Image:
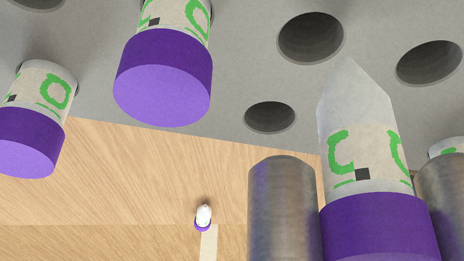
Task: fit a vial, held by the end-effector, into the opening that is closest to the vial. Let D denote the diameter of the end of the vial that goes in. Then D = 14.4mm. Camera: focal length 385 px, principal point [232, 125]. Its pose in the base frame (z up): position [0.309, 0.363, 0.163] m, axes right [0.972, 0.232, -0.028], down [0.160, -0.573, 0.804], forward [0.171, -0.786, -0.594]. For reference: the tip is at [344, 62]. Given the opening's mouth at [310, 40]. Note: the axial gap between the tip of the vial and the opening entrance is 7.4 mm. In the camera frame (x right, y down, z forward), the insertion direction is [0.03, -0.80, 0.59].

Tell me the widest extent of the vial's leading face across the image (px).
17 px

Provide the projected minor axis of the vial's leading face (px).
11 px

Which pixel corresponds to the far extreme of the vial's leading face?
[345, 67]

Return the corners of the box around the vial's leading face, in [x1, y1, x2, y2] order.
[335, 56, 352, 67]

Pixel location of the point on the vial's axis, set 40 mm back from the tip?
[376, 243]

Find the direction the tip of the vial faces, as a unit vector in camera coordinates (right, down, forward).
[0.04, -0.81, 0.58]

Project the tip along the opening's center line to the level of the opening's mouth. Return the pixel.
[339, 39]

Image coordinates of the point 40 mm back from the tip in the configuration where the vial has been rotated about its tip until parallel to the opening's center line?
[381, 242]

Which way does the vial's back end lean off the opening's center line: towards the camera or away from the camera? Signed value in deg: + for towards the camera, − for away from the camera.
-1

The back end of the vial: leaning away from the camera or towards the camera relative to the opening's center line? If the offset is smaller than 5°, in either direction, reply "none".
none

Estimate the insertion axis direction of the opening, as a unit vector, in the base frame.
[0.00, 0.00, -1.00]

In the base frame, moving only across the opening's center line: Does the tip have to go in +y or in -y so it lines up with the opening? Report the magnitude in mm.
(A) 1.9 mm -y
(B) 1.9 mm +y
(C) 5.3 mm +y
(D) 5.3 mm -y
A

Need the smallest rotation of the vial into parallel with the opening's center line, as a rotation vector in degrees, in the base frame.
[-1, 1, 0]

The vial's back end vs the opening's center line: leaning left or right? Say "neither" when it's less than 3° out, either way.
neither

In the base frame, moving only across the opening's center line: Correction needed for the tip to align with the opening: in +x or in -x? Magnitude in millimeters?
-x, 6.3 mm
